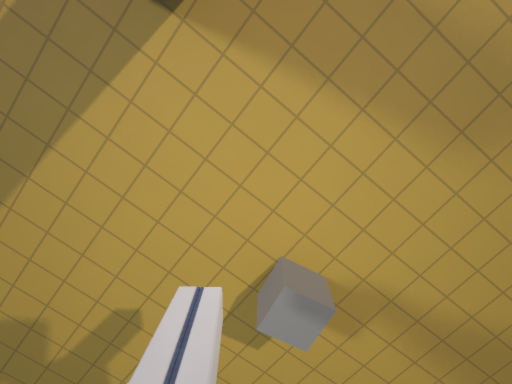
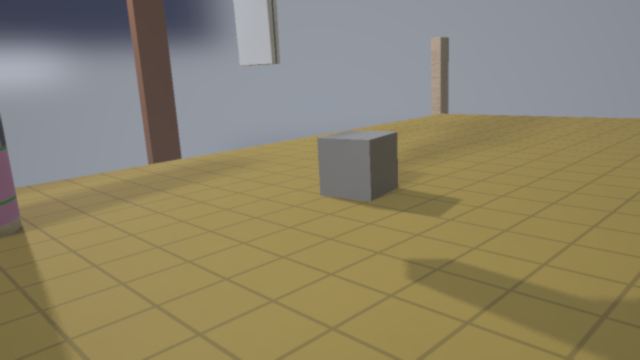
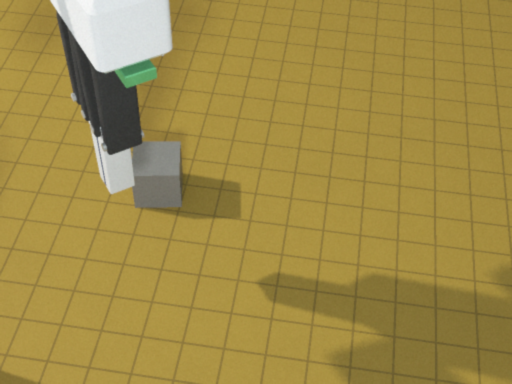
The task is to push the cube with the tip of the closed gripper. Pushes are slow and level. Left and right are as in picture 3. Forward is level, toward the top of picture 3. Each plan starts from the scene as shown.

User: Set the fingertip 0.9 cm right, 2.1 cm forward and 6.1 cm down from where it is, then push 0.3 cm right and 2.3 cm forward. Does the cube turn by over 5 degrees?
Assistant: No.

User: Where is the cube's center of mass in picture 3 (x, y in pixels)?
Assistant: (157, 174)

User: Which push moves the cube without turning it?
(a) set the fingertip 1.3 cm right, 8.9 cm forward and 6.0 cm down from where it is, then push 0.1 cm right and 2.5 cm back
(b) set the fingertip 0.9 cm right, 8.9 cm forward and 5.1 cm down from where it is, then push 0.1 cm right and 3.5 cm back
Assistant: (a)

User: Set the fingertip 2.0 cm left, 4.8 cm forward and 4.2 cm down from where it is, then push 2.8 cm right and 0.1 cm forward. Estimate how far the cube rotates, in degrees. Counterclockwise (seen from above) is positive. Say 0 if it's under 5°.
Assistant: 28

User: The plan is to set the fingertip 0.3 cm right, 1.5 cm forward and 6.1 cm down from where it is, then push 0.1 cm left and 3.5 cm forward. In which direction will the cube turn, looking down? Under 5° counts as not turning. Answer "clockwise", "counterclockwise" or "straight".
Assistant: clockwise
